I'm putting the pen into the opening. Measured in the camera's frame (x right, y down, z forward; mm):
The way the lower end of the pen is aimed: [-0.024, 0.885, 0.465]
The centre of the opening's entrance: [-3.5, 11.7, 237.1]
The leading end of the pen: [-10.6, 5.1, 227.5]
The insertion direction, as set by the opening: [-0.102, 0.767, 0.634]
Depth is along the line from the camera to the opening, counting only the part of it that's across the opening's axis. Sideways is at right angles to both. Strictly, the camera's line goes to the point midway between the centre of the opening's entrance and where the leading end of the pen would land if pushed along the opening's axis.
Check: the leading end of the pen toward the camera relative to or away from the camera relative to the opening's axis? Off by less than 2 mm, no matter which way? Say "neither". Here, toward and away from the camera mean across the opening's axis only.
Toward
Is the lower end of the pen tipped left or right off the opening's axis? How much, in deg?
5° right
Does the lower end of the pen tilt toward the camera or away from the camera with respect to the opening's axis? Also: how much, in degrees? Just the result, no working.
12° toward
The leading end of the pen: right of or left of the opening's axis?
Left
